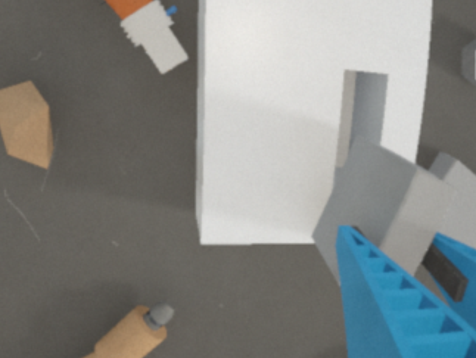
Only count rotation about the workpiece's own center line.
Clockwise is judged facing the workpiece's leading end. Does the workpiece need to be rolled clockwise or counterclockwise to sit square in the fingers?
clockwise
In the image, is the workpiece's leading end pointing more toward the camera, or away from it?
away
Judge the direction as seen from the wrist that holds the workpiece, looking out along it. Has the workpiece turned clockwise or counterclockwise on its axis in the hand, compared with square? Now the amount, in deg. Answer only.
clockwise, 19°
